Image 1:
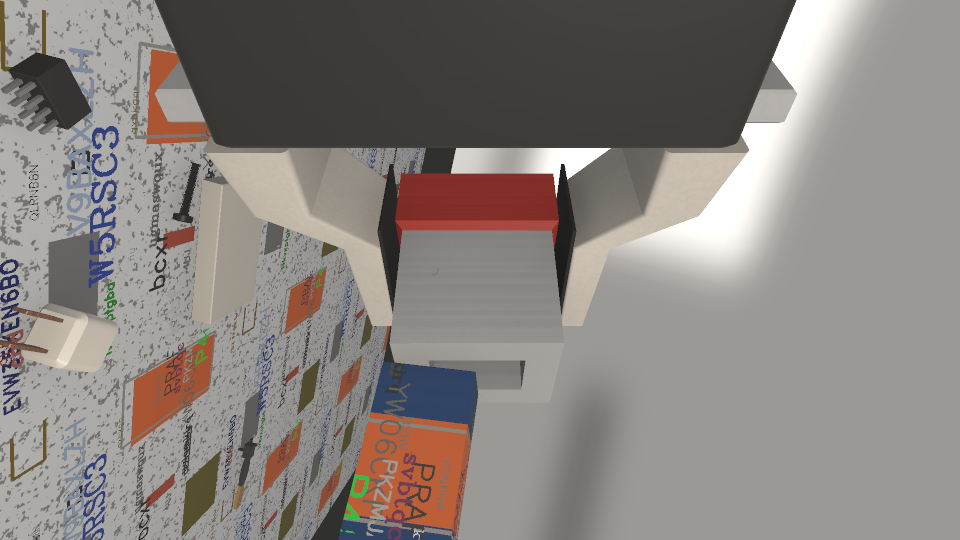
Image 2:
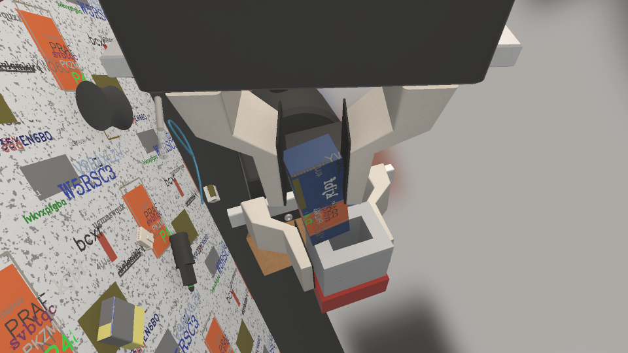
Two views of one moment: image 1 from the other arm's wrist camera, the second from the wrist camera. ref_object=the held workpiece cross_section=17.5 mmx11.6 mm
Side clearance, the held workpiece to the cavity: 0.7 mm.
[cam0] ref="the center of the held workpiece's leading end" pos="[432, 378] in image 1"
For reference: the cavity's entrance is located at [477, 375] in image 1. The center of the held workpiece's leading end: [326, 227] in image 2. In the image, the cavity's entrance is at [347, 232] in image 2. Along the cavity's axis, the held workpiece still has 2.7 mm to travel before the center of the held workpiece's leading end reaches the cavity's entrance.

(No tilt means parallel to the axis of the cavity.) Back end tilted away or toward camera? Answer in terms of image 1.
away
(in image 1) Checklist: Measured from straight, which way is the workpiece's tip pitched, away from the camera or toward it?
The tip is pitched 5° toward the camera.
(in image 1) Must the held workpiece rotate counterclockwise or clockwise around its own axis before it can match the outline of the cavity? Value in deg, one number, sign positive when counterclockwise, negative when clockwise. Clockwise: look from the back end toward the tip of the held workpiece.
-2
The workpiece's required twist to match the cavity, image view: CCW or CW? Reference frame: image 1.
CW
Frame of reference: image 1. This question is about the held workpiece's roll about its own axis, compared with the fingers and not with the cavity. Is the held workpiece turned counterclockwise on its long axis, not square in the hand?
yes
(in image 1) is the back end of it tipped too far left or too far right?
left
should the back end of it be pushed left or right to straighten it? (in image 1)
right
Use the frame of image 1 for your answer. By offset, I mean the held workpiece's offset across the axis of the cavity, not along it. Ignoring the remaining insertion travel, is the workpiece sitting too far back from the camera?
No.
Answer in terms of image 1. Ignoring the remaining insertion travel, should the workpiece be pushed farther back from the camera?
Yes.
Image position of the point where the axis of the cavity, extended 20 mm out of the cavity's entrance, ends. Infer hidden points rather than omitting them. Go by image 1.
[477, 475]
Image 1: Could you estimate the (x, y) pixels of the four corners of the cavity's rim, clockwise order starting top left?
[428, 360], [525, 360], [521, 389], [433, 389]
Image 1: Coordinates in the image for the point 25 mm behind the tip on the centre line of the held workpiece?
[405, 516]
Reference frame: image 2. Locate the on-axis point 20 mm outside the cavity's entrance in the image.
[350, 206]
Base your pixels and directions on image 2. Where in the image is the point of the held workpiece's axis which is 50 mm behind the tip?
[311, 159]
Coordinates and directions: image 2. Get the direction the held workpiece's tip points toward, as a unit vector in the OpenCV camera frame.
[0.13, 0.56, 0.82]
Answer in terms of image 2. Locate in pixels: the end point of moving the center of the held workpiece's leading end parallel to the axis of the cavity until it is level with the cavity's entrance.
[326, 230]
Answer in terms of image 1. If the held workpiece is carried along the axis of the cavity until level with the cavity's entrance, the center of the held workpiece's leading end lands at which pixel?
[433, 365]
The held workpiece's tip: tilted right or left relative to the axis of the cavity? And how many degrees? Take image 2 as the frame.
right, 5°
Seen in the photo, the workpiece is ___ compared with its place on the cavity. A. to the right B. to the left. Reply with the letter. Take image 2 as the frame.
B
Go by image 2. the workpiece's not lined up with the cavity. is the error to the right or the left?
to the left
